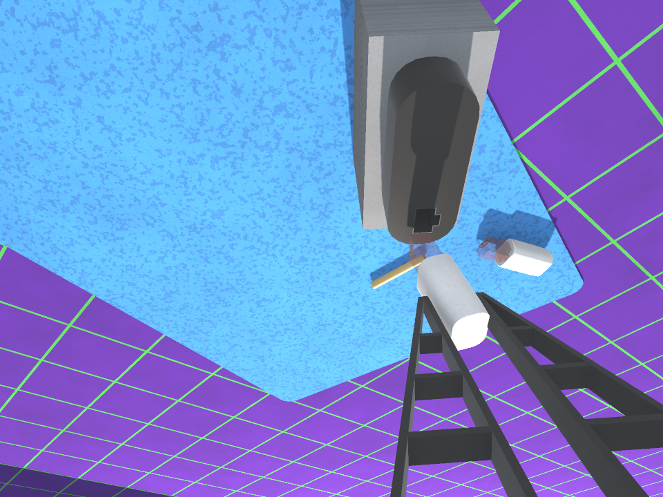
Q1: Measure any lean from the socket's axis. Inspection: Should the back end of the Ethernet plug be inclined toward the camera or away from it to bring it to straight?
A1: The back end should be inclined 2° away from the camera.

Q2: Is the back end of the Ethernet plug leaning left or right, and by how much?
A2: Right, 13°

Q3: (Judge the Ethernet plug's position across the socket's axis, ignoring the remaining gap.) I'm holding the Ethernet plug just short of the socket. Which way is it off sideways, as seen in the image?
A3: Left.

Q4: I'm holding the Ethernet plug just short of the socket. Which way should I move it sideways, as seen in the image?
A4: Right.

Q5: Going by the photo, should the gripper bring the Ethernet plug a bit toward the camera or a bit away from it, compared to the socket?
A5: A bit toward the camera, 7.1 mm.

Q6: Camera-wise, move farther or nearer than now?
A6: Nearer

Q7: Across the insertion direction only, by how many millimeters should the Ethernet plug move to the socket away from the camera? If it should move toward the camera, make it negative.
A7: -7.1 mm
